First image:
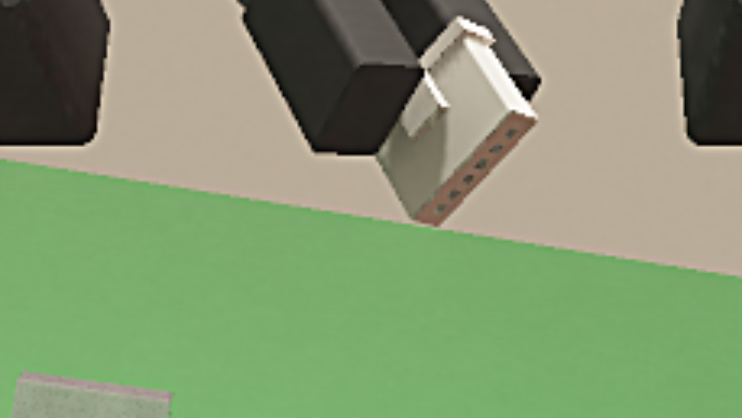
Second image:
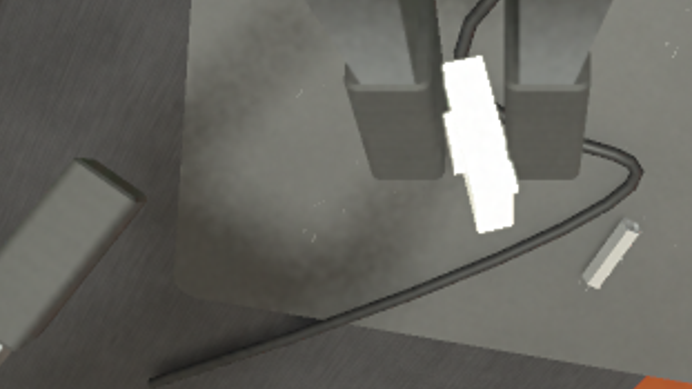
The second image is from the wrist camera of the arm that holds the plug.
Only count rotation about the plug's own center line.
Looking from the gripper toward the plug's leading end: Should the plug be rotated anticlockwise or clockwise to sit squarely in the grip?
clockwise
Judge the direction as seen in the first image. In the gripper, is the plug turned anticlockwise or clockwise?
clockwise
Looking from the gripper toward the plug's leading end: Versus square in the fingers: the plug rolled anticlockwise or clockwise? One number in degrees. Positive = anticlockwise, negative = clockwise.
14
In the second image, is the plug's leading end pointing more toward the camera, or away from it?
away
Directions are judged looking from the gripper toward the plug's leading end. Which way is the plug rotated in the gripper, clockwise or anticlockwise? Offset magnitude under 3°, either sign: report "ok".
anticlockwise
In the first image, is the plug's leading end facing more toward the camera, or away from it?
toward
